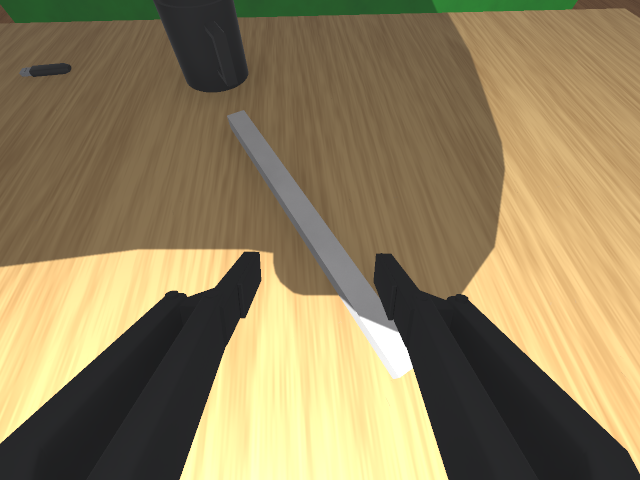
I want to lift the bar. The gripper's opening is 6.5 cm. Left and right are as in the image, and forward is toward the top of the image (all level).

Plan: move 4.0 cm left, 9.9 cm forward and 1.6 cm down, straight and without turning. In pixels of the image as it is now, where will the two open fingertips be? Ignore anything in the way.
(228, 162) and (309, 163)

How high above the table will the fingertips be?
3.4 cm

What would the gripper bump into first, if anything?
Nothing
